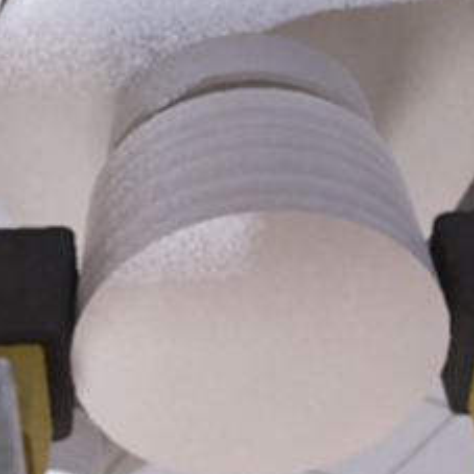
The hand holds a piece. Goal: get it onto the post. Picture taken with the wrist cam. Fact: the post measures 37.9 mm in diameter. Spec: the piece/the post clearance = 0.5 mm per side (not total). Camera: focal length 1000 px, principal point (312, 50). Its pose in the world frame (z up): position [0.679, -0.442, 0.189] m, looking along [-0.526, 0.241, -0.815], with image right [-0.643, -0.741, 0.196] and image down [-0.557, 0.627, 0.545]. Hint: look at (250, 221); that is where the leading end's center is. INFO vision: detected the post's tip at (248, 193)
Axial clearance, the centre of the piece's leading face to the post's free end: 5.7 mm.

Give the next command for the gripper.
It's lined up and straight, so guide it straight on.
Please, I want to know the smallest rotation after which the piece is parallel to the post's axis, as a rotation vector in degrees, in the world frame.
[0, 0, 0]
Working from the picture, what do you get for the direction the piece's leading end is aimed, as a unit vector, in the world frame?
[-0.09, -0.03, -1.00]
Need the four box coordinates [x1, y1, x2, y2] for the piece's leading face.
[86, 87, 407, 336]
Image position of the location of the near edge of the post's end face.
(237, 80)
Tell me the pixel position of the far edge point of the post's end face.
(257, 292)
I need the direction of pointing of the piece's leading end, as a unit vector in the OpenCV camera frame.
[-0.12, -0.51, 0.85]
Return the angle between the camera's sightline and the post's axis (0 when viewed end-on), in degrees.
39
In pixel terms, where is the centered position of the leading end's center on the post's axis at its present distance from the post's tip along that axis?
(250, 222)
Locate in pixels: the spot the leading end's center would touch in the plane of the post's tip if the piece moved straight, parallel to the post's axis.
(247, 193)
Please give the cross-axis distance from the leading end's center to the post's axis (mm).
0.1
